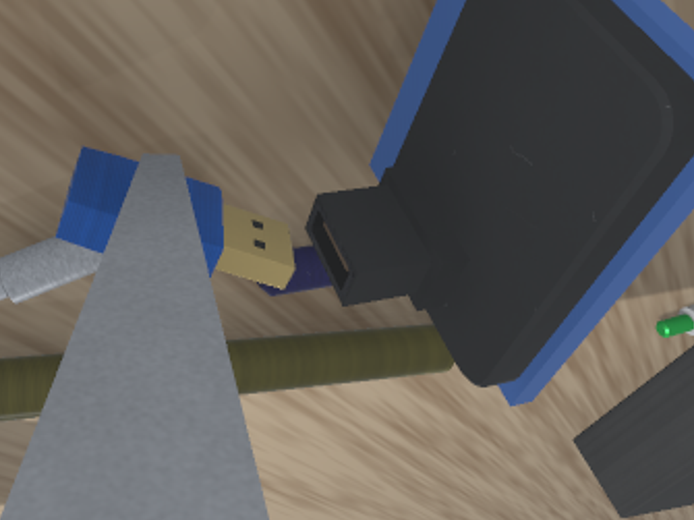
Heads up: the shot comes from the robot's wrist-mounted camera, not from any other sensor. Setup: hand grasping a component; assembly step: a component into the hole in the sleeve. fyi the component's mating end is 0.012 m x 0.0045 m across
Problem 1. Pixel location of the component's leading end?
(287, 255)
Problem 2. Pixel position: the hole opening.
(329, 249)
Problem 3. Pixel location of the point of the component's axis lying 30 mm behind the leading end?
(103, 200)
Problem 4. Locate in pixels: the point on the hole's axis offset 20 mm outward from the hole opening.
(211, 268)
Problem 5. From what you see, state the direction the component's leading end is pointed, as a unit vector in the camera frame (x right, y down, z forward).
[0.94, 0.30, 0.15]
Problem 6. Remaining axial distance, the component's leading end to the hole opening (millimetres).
7.4 mm
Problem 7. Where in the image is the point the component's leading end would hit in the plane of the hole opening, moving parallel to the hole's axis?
(329, 249)
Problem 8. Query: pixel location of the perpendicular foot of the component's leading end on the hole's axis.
(287, 256)
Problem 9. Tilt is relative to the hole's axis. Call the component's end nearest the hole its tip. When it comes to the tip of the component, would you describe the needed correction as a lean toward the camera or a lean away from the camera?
Away
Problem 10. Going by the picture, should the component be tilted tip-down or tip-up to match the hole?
tip-up
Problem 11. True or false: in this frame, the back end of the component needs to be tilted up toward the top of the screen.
False
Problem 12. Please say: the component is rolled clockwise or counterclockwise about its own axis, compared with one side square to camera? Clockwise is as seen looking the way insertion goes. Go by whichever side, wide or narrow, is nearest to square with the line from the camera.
clockwise
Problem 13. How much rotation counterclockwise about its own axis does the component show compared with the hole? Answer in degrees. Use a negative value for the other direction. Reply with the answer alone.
+14.0
